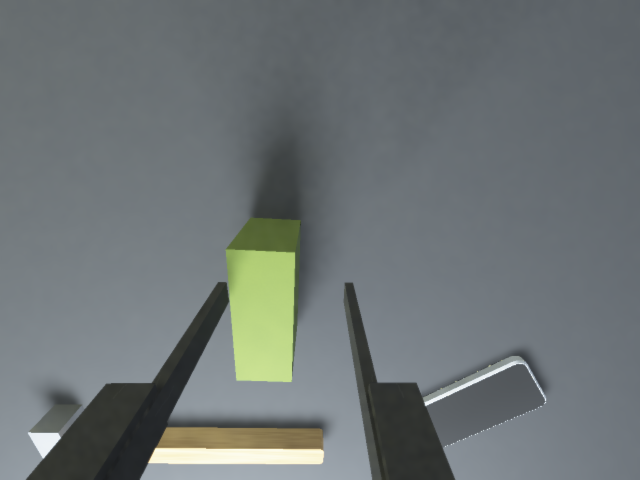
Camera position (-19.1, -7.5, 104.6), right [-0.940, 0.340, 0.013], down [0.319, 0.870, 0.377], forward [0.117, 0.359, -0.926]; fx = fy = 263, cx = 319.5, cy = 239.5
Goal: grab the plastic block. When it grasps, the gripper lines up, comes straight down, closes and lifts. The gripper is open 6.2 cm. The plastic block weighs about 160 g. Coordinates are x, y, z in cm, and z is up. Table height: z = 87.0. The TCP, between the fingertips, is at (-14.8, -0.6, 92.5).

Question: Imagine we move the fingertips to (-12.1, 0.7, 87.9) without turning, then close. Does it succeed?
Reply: Yes.

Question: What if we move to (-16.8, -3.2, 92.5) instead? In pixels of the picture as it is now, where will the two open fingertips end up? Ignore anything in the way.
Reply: (240, 238) and (366, 238)

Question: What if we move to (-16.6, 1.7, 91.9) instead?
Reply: (277, 307) and (383, 307)

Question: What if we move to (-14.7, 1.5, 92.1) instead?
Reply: (246, 316) and (352, 316)

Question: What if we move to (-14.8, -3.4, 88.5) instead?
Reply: (227, 221) and (324, 222)

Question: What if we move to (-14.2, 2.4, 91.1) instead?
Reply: (248, 319) and (346, 320)

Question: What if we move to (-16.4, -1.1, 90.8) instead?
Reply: (258, 259) and (364, 260)

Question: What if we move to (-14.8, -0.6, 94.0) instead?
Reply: (219, 307) and (346, 307)

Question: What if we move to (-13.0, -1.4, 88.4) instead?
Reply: (218, 256) and (309, 256)
